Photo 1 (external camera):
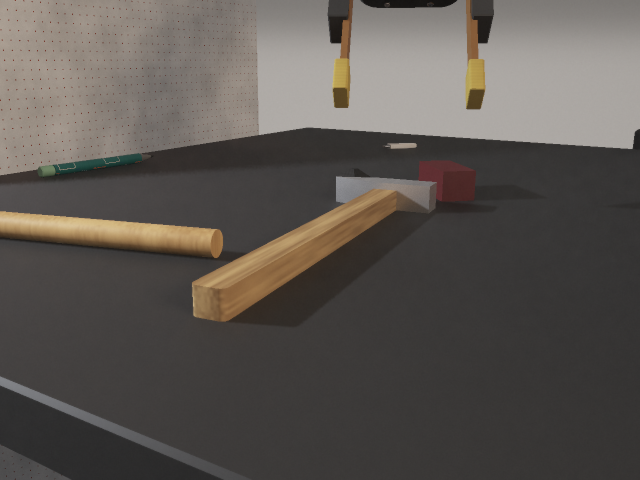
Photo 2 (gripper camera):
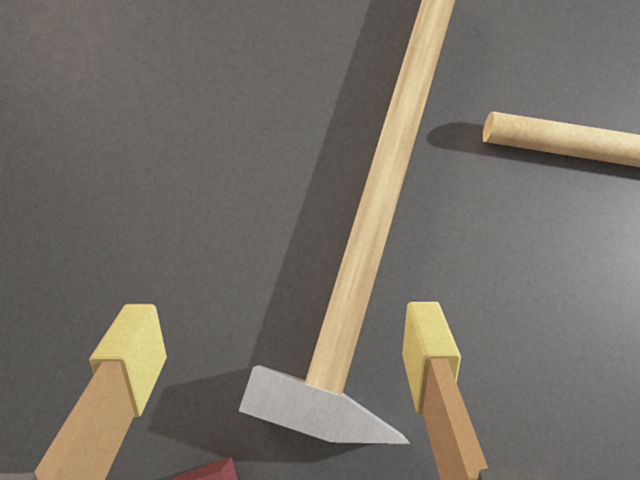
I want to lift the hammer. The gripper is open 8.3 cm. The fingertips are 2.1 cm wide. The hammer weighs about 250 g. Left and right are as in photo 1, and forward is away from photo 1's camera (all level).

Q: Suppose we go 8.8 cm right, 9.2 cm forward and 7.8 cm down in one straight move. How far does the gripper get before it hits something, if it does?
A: About 12.1 cm
